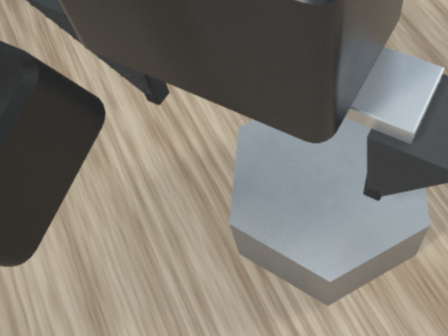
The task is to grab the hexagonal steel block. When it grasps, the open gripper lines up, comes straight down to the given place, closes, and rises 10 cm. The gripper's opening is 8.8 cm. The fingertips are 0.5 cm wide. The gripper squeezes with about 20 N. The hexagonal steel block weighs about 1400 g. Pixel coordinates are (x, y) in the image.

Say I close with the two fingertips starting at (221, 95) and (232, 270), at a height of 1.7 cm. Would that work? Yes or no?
No
